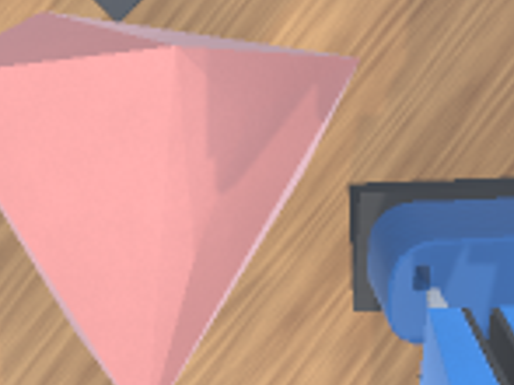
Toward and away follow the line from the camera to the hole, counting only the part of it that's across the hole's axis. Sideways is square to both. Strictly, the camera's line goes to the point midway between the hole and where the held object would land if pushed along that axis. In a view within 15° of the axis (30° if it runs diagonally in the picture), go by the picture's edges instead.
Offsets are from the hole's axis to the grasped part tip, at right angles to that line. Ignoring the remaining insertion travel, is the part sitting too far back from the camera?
Yes.
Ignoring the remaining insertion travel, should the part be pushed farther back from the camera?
No.
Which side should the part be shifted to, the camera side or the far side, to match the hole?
The camera side, 5.6 mm.
